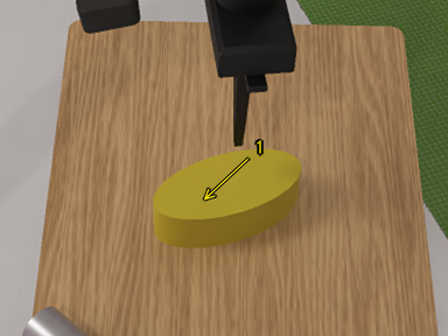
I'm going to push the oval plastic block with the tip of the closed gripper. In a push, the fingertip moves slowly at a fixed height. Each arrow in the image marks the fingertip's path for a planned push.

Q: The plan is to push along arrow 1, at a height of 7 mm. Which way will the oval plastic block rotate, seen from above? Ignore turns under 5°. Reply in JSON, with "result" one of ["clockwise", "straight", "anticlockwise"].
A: {"result": "anticlockwise"}
